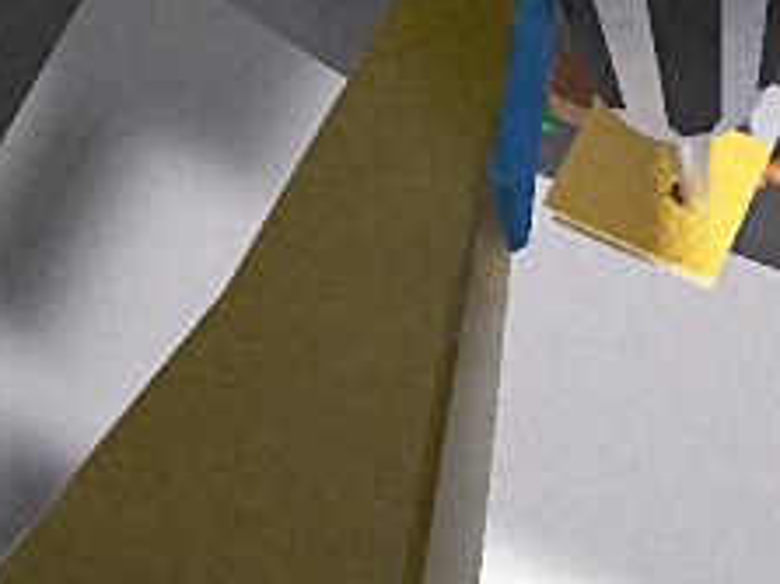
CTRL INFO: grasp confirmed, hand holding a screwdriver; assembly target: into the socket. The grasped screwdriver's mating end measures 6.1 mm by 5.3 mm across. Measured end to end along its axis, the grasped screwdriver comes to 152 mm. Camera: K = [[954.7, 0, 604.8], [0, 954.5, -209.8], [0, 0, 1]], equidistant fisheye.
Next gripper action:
Swing the screwdriver's tail end 3° right and 6° down in the image, pivoting on its tip. Turn it 24° clockwise, as seen from its tail end. Move the screwdriver 2 mm left and 3 mm up in the image. Then push it straight in.

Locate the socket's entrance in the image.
[685, 190]

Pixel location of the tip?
[697, 203]

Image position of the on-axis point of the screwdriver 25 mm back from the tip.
[695, 177]

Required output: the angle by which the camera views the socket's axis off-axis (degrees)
6

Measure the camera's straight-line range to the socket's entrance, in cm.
20.0 cm

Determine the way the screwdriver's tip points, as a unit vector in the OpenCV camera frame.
[0.11, 0.59, 0.80]

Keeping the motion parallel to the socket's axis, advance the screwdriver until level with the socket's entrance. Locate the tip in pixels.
[697, 204]

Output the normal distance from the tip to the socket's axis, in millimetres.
4
